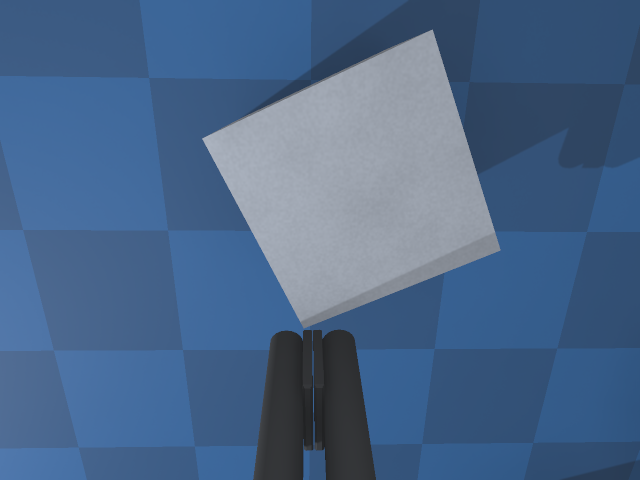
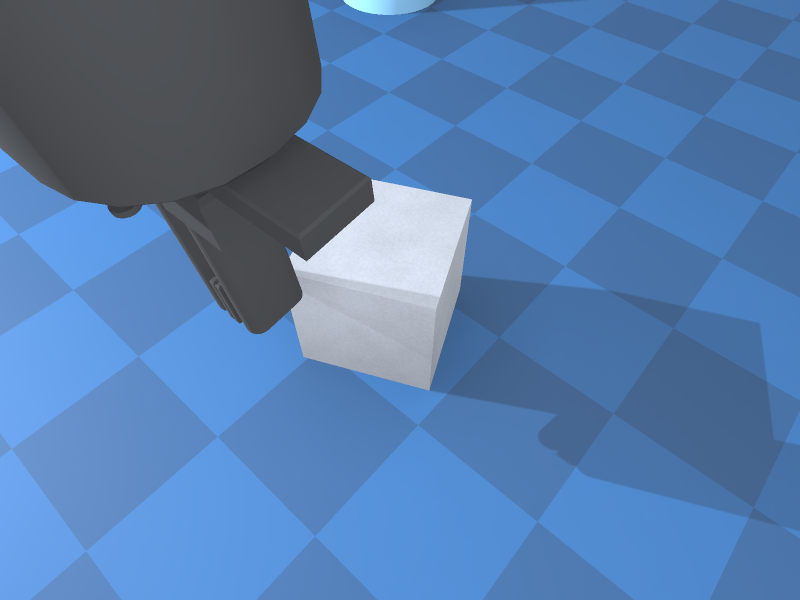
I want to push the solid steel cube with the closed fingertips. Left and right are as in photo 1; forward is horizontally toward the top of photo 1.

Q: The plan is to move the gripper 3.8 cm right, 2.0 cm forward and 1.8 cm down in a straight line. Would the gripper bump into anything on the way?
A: Yes.
